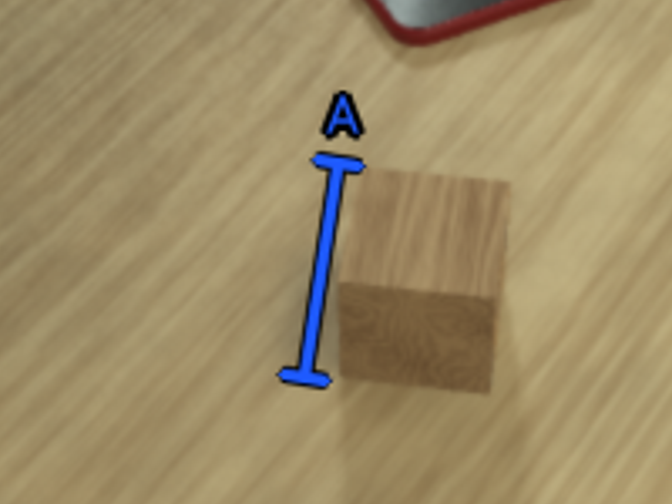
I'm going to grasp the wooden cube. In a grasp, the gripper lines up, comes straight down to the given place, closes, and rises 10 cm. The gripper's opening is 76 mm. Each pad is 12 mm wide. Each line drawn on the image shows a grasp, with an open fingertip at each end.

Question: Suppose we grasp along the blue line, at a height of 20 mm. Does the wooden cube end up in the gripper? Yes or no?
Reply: No
